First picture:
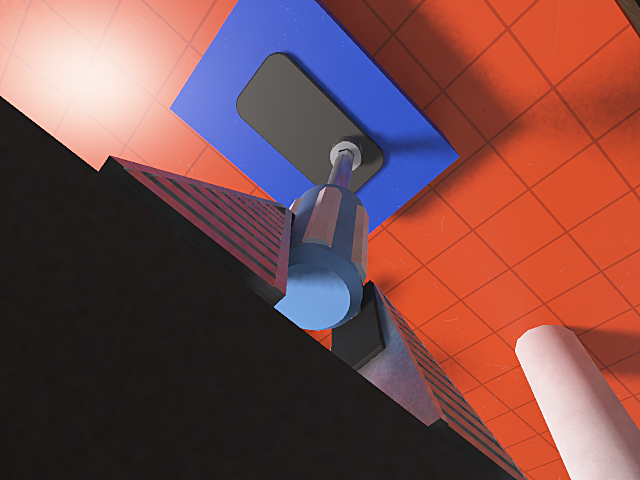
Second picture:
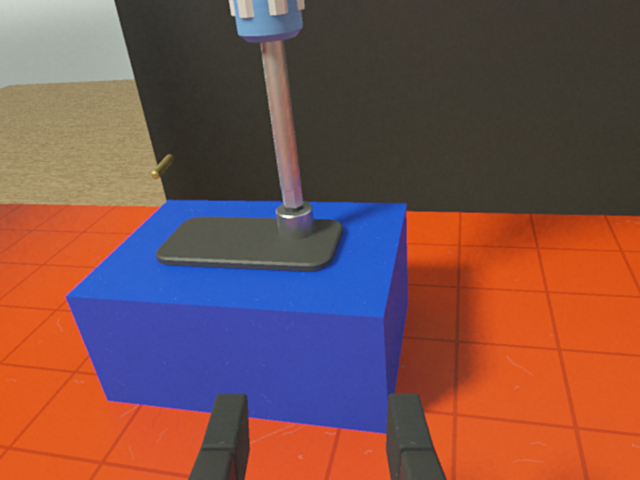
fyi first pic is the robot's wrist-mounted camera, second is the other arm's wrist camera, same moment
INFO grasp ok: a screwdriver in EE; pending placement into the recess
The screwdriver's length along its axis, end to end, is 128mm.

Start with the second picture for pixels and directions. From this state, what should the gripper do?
It's lined up and straight, so push it straight in.
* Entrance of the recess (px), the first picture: (345,157)
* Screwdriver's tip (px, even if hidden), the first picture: (345,158)
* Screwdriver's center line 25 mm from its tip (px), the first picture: (341,172)
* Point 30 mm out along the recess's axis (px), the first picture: (341,174)
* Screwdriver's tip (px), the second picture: (293,204)
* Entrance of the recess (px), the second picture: (294,208)
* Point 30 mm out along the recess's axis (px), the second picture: (286,149)
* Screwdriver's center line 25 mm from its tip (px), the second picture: (287,156)
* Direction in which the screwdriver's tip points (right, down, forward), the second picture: [0.09, 0.87, 0.49]
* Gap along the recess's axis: 2 mm
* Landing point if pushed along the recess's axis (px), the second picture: (293,208)
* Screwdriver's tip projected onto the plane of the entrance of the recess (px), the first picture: (345,157)
